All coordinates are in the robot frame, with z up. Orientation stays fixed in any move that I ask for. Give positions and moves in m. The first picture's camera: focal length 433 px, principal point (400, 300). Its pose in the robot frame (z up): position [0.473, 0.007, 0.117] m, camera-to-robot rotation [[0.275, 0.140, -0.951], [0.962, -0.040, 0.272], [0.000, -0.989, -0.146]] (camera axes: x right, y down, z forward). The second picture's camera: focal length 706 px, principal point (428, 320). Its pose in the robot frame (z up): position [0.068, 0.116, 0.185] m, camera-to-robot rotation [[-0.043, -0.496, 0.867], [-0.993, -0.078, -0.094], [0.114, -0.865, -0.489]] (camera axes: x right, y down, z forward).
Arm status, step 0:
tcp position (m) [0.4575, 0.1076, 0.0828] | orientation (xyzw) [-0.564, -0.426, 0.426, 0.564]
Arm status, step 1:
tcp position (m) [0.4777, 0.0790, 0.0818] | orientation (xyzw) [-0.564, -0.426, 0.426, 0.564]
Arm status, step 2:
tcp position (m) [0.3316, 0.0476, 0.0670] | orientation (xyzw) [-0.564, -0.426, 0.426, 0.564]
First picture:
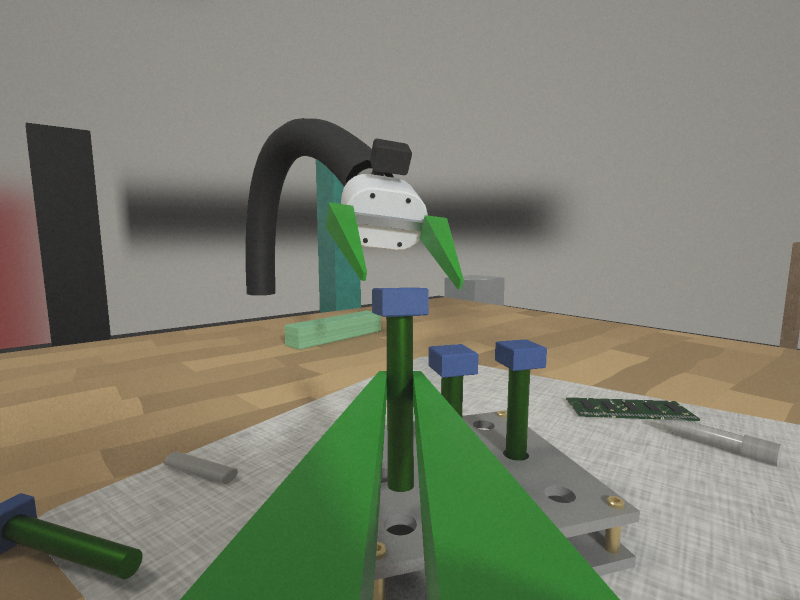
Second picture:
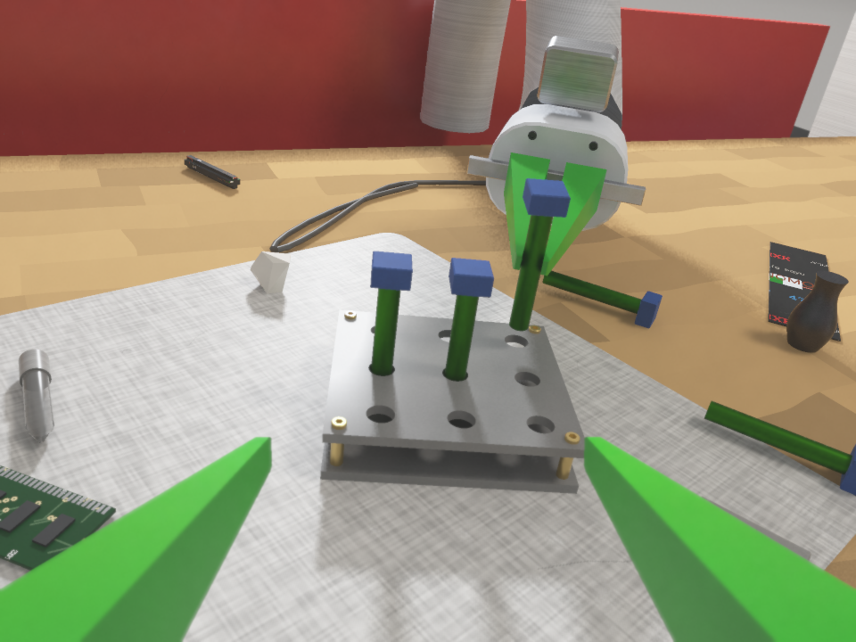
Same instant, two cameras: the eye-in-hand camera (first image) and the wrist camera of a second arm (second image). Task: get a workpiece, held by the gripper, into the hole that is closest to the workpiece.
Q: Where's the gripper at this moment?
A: [0.3316, 0.0476, 0.0670]

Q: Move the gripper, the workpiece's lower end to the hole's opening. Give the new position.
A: [0.3360, 0.0461, 0.0560]
